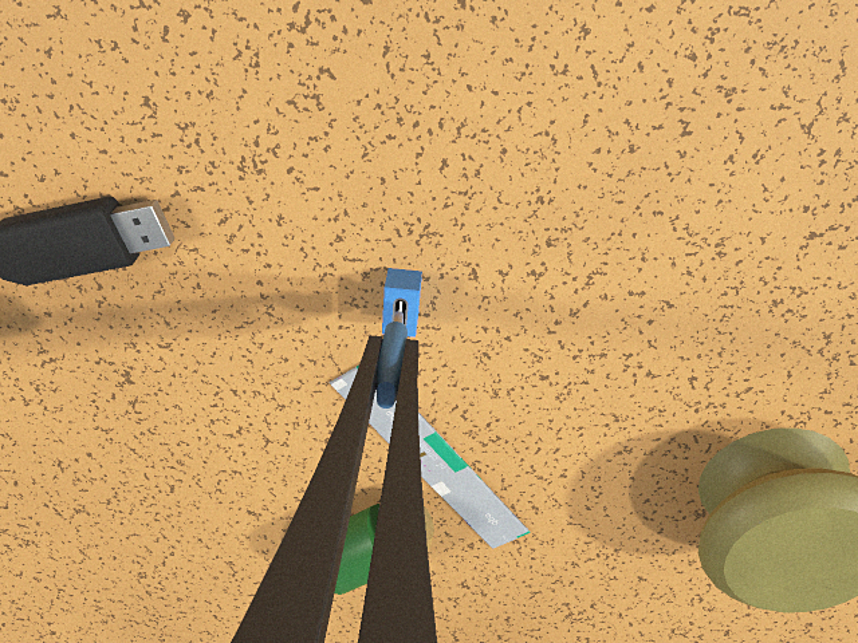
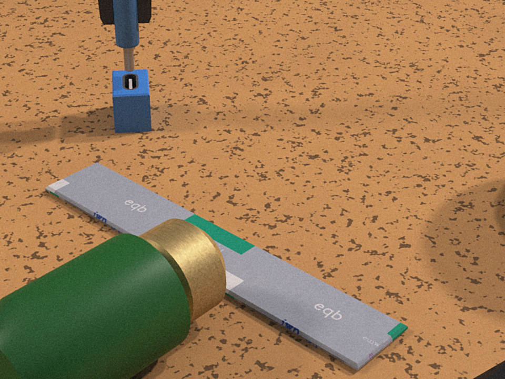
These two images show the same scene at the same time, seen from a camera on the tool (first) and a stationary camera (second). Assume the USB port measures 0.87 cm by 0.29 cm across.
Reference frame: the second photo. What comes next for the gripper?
It's lined up and straight, so push it straight in.
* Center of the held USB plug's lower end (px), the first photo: (398, 323)
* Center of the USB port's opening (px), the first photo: (400, 313)
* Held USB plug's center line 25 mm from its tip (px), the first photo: (388, 382)
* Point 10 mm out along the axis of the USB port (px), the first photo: (396, 334)
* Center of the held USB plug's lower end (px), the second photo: (129, 65)
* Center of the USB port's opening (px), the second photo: (130, 81)
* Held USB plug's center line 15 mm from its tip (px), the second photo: (125, 9)
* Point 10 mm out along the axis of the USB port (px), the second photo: (128, 45)
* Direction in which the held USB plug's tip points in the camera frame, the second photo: [0.00, 0.85, 0.53]
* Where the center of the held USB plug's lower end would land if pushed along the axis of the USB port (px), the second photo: (130, 81)
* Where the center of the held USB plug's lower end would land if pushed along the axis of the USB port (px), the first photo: (400, 314)
